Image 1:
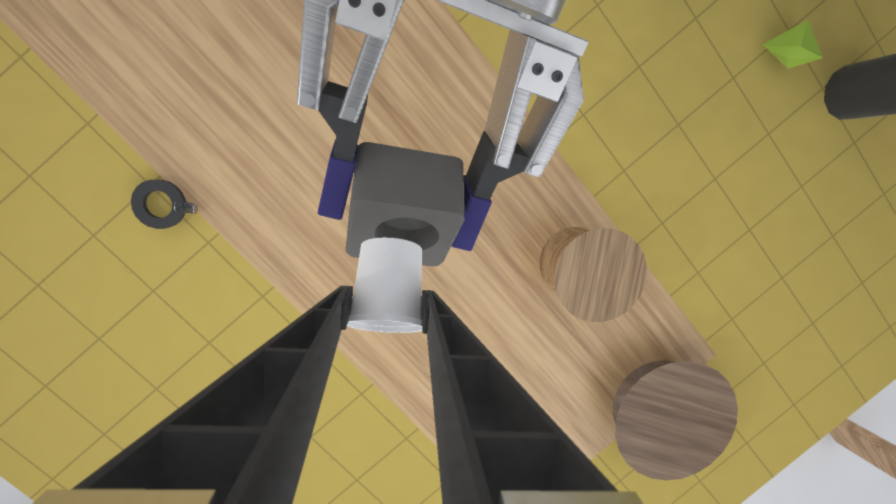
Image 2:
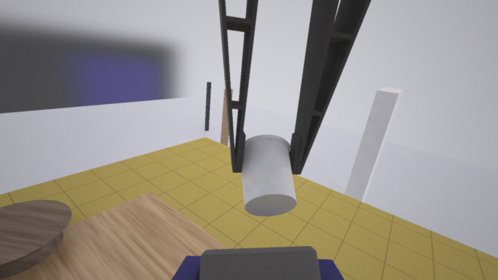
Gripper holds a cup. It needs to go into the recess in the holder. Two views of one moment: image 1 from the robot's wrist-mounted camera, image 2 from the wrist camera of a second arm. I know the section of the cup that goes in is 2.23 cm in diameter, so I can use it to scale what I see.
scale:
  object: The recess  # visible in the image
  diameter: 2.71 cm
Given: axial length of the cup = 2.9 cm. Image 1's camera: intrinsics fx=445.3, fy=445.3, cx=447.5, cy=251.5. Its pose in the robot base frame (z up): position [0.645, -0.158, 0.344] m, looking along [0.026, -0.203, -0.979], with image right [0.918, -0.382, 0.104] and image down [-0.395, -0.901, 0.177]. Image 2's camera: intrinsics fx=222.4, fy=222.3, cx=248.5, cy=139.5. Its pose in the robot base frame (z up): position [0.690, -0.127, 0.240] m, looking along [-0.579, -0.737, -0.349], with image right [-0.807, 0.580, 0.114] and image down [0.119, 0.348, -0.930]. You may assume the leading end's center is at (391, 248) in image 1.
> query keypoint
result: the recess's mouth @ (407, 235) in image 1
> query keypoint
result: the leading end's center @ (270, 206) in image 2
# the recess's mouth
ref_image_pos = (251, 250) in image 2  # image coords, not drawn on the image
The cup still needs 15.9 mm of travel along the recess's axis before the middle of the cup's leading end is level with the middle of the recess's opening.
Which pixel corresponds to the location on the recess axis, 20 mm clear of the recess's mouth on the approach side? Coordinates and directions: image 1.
(404, 278)
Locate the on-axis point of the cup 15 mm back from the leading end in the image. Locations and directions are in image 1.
(388, 287)
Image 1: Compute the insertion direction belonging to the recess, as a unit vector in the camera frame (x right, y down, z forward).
[0.00, -0.87, 0.50]
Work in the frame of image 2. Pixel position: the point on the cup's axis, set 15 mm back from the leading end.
(266, 176)
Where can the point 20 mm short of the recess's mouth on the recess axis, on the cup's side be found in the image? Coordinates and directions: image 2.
(250, 205)
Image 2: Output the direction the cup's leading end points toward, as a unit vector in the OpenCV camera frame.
[0.06, 0.76, -0.65]
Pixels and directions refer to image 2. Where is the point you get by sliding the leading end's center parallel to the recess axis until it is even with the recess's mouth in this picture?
(273, 247)
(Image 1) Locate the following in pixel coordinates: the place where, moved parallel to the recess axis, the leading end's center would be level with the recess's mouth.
(394, 212)
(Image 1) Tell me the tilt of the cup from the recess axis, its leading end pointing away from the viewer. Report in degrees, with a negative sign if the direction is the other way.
-12
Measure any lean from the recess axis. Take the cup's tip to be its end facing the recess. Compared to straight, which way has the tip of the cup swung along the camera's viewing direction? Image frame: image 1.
Toward the camera
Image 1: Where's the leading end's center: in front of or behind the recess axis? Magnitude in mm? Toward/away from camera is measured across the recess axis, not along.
16 mm in front
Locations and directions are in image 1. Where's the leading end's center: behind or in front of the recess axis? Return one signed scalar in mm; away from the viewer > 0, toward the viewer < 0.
-16
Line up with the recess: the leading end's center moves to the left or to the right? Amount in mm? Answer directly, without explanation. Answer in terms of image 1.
6 mm right
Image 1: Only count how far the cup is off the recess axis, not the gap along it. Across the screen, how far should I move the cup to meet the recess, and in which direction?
6 mm to the right
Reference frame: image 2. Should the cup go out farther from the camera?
Yes
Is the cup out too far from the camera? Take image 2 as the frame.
No
